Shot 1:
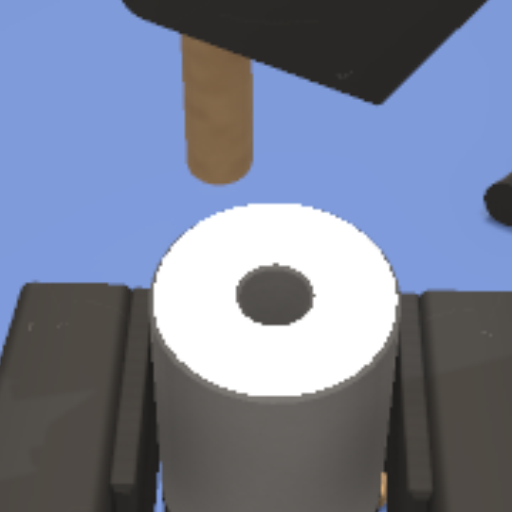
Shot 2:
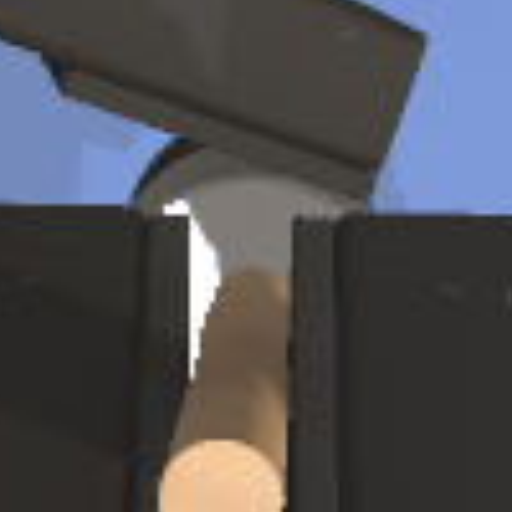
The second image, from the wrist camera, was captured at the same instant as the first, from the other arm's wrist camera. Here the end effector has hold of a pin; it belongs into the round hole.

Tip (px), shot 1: [219, 159]
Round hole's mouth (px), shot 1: [275, 294]
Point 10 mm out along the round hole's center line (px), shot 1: [276, 212]
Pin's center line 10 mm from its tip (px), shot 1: [217, 61]
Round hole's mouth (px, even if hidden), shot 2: [250, 338]
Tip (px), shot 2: [252, 309]
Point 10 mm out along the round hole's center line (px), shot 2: [250, 365]
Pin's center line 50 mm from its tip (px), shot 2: [224, 480]
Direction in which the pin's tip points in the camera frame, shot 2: [0.04, 0.01, 1.00]
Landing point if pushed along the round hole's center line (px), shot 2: [251, 268]
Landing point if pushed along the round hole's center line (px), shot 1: [222, 307]
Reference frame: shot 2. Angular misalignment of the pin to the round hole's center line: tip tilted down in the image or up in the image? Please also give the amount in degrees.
Down, 1 degree
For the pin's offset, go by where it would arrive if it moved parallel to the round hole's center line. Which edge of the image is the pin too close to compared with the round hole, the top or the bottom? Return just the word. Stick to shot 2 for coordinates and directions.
top
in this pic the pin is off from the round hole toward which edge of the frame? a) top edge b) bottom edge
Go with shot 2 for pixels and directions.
a
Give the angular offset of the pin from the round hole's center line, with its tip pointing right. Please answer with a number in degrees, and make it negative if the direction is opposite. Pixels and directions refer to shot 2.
1
